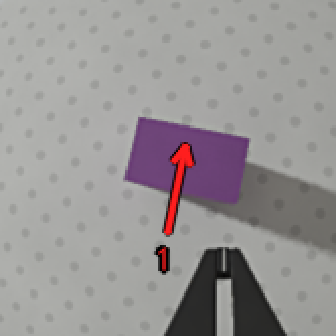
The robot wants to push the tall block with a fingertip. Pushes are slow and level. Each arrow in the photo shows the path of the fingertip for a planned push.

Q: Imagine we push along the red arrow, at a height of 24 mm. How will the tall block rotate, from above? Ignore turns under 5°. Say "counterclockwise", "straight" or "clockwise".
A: clockwise
